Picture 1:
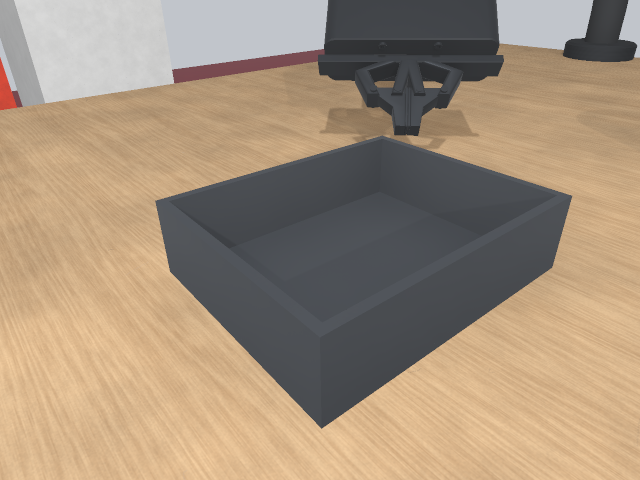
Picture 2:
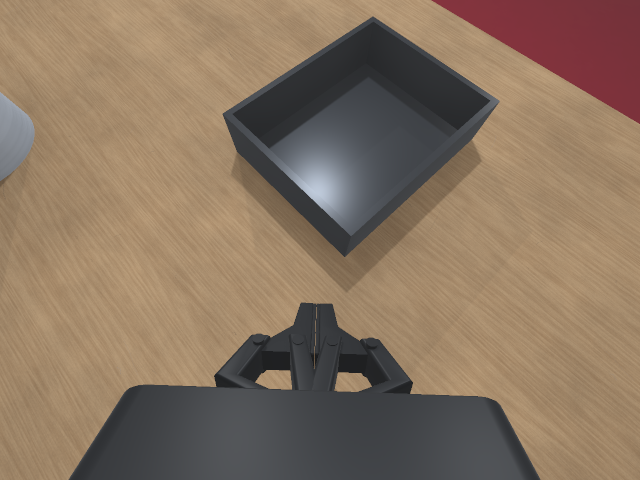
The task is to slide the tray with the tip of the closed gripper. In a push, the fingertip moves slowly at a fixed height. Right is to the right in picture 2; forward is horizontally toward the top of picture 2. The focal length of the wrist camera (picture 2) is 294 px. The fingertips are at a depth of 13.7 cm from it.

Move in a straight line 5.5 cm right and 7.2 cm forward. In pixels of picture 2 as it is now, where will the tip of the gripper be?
(414, 180)

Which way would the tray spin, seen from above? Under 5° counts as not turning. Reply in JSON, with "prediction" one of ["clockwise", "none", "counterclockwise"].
{"prediction": "none"}

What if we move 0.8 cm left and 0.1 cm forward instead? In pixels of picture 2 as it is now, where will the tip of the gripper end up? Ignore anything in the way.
(299, 310)

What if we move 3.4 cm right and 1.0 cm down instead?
(383, 314)

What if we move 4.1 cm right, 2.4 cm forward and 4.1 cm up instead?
(427, 230)

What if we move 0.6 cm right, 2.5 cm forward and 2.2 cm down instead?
(326, 271)
